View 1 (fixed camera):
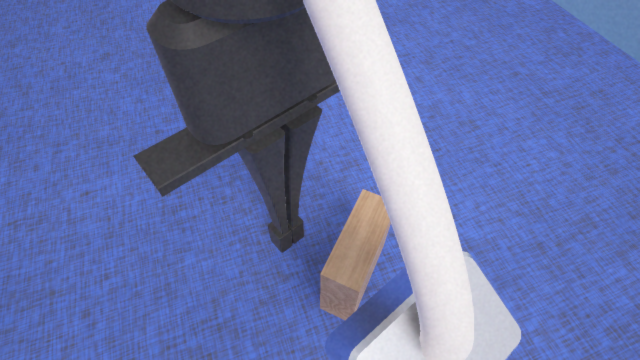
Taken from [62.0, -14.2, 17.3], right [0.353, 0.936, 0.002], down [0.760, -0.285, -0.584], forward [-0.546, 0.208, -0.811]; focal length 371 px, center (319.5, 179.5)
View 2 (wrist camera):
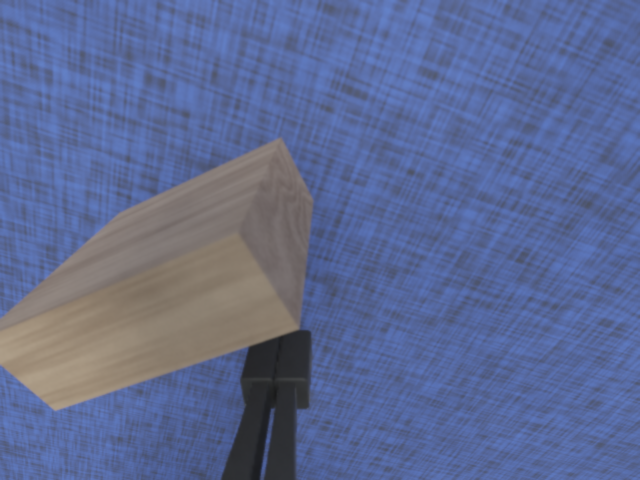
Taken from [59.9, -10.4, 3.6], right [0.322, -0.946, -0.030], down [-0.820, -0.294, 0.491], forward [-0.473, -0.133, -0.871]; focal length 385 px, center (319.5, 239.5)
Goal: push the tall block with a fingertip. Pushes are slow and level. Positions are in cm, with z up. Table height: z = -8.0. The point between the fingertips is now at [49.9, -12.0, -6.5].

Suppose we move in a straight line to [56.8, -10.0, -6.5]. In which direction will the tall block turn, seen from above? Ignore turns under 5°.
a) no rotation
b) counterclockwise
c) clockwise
b

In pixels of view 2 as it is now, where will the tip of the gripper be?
[280, 144]

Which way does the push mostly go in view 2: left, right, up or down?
up
